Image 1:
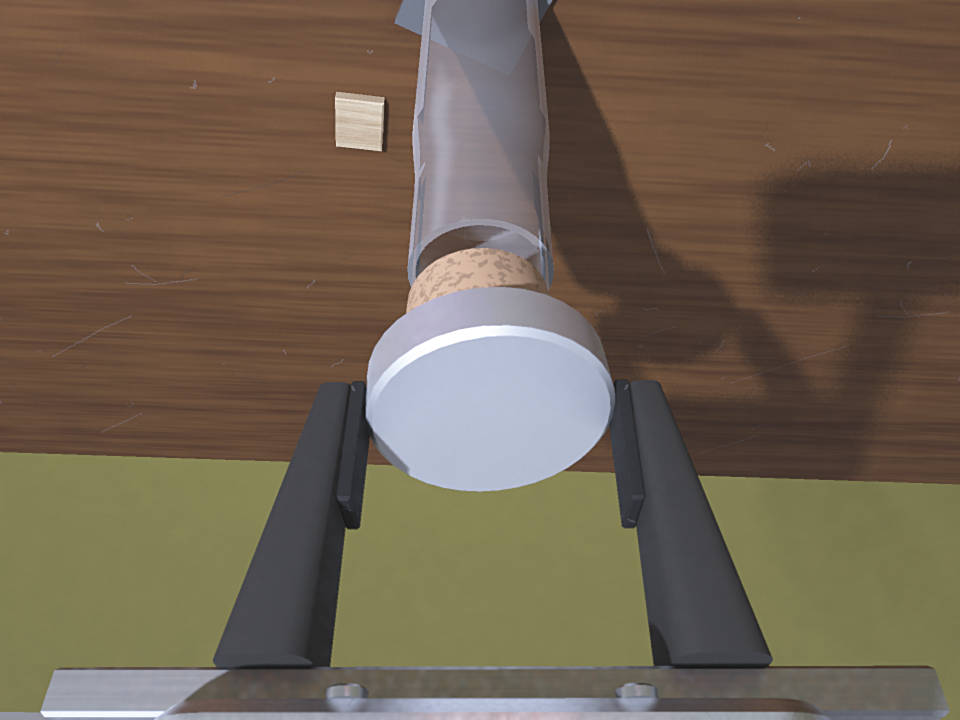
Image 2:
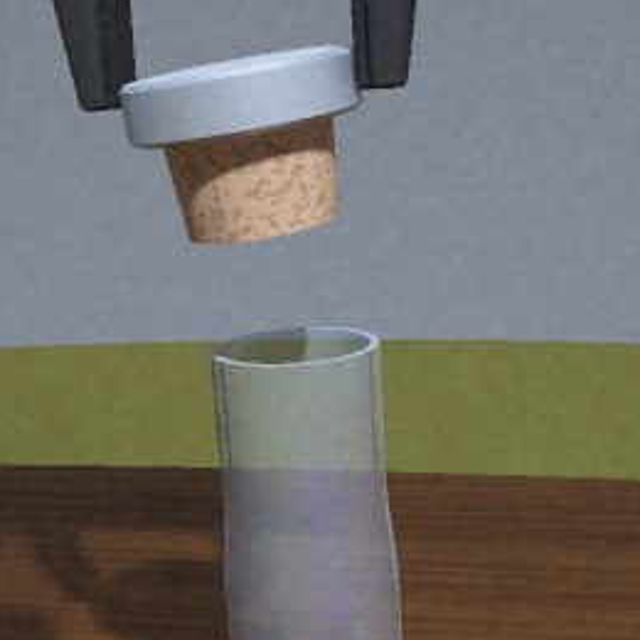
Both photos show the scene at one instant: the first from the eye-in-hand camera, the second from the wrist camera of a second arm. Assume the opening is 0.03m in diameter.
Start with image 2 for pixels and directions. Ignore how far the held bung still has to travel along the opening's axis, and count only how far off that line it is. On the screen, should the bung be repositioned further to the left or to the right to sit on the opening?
It should be repositioned further to the right.
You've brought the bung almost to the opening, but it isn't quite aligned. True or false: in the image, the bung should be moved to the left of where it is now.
False
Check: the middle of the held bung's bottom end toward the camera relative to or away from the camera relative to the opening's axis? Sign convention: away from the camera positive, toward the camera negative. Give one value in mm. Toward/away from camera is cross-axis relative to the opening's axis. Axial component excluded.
-17.9
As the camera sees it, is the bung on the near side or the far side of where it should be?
the near side
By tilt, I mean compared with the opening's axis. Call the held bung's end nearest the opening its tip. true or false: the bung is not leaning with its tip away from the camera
false
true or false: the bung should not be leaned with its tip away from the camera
true
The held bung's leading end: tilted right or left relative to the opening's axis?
right
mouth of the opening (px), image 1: (480, 274)
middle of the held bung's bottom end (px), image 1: (478, 304)
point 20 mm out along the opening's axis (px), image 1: (480, 341)
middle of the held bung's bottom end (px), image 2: (264, 223)
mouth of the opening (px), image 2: (294, 345)
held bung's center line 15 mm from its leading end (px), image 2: (249, 141)
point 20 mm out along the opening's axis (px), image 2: (287, 245)
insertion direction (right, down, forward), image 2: [0.06, 0.92, 0.39]
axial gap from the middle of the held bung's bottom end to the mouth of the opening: 26.5 mm
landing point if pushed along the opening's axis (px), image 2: (275, 368)
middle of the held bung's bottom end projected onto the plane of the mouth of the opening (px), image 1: (478, 212)
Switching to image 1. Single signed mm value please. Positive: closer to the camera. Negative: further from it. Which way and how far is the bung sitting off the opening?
18.3
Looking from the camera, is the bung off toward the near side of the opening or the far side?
Near side
